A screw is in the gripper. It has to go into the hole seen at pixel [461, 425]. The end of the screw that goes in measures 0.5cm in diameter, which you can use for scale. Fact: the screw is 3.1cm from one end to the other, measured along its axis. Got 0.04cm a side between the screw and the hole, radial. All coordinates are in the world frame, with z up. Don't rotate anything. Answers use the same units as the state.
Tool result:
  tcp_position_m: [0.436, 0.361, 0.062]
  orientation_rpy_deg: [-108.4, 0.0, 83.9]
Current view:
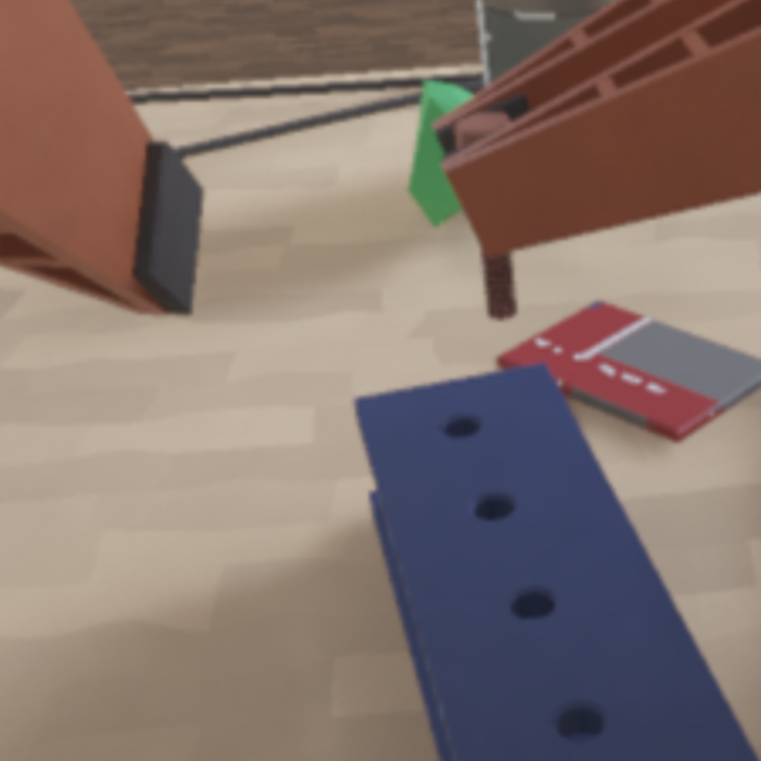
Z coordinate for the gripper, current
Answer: 0.062

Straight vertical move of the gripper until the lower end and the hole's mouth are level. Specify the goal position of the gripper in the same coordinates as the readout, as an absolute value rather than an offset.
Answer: [0.436, 0.361, 0.045]
